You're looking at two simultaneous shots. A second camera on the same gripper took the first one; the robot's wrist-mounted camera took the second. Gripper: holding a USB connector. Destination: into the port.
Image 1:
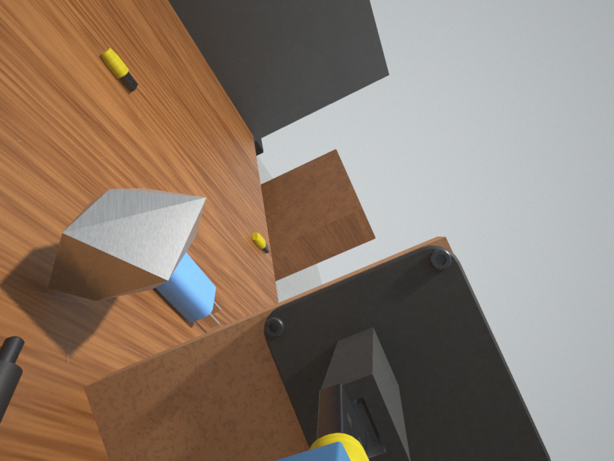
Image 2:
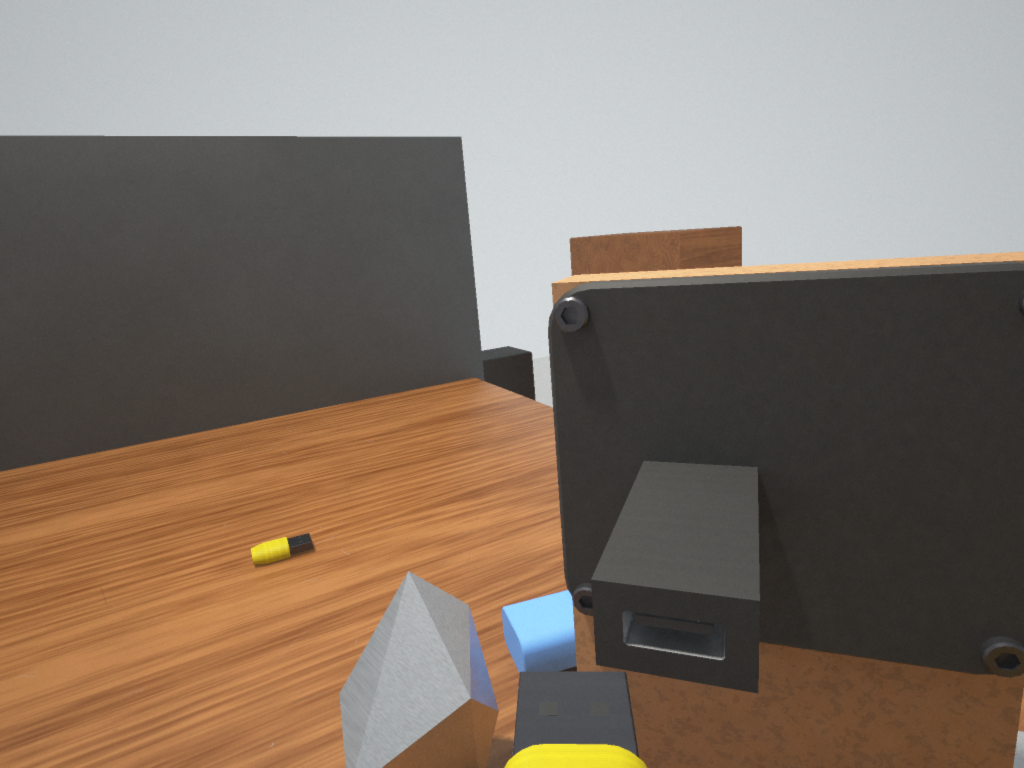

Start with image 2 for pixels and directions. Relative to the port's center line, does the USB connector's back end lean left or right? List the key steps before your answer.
Tip at [573, 686]
10 mm back along its center line: [575, 761]
If it were straight, that would be at [546, 757]
The difference has a component of 29.7 px right
At about 10.56 px/mm, that's 29.7 / 10.56 = 2.8 mm
Its back end leans asin(2.8 / 10) = 16° that way, so its tip points left
Answer: right
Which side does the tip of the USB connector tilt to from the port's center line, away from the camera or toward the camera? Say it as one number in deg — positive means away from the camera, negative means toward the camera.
4
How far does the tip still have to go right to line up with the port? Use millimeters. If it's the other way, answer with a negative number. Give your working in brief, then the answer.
Tip at [573, 686], port at [672, 635]
Gap along the axis ≈ 12.0 mm
Pushed straight in, it lands at [597, 623]
Its miss has a component of 75.9 px left
Scale that way ≈ 8.14 px/mm
Offset = 75.9 / 8.14 = 9.3 mm
Answer: 9.3
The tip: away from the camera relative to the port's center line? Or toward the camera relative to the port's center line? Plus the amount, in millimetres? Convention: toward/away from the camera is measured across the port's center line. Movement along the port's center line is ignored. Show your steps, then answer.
Image 2: tip at [573, 686], port at [672, 635]
Image 1: tip at [342, 411], port at [364, 428]
Let g be the gap along the axis, d the offset away from image 2's camera, and s the offset to the right in image 2
s ≈ -9.3 mm
In image 2 it looks 8.4 mm out along the axis: 0.6 g + 0.8 d + 0.07 s = 8.4
In image 1 it looks -4.3 mm across the axis (right is positive): -0.98 d + 0.2 s = -4.3
Solving: g = 11.8 mm, d = 2.5 mm
Answer: away, 2.5 mm
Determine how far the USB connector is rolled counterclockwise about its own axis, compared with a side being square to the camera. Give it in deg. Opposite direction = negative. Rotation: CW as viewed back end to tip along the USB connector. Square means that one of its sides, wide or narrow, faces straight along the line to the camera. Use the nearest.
0
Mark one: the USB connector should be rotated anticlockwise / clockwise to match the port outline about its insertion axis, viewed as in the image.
anticlockwise
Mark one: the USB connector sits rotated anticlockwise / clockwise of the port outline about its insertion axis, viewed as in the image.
clockwise
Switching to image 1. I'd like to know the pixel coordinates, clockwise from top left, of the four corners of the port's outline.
[342, 404], [363, 396], [386, 452], [365, 459]
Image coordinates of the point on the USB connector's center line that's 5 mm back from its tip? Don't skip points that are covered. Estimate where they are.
[342, 432]
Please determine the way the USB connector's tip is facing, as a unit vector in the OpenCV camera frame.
[0.06, -0.25, 0.97]
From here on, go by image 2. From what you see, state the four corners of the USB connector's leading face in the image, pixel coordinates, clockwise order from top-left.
[519, 669], [626, 669], [626, 703], [521, 703]
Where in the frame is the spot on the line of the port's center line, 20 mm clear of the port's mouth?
[647, 764]
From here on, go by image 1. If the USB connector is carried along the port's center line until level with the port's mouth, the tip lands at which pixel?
[346, 385]
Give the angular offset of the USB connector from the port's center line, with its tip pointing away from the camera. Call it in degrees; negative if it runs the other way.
-15
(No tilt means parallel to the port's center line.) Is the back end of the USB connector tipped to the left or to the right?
right
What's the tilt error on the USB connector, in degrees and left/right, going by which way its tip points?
8° left
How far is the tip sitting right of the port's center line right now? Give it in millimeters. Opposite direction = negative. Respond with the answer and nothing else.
-4.7
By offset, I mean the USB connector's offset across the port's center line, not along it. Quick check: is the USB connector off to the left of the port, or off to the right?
It's off to the left.
